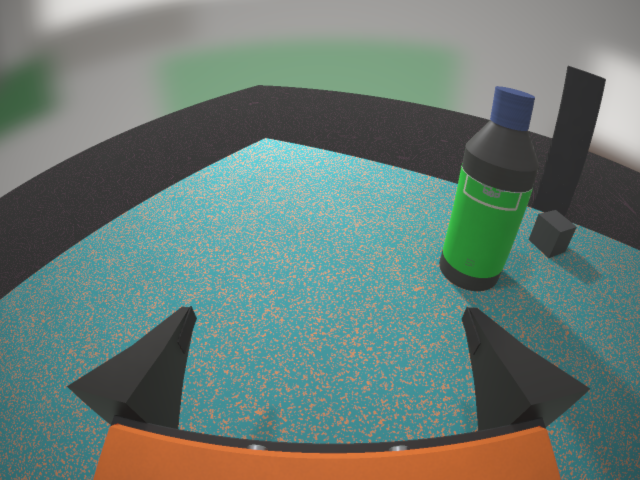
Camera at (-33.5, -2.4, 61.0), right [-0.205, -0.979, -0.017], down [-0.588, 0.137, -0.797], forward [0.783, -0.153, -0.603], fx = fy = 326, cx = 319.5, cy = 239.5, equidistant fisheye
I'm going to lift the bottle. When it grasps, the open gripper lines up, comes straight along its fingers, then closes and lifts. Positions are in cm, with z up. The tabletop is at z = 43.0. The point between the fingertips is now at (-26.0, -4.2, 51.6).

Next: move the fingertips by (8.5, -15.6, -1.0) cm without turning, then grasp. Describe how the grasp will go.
It's held firmly, and lifts cleanly.

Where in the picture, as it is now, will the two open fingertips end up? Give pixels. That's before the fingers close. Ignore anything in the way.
(442, 190) and (557, 196)

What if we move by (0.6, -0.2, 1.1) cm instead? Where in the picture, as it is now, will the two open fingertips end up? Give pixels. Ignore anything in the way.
(192, 280) and (468, 281)

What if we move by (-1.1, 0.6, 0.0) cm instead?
(178, 334) and (464, 337)

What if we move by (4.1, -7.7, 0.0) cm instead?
(353, 228) and (532, 229)

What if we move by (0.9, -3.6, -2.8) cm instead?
(286, 325) and (495, 318)

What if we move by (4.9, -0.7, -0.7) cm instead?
(219, 247) and (424, 247)

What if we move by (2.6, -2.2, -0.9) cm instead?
(248, 278) and (469, 276)

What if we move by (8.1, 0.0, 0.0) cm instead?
(207, 207) and (390, 206)
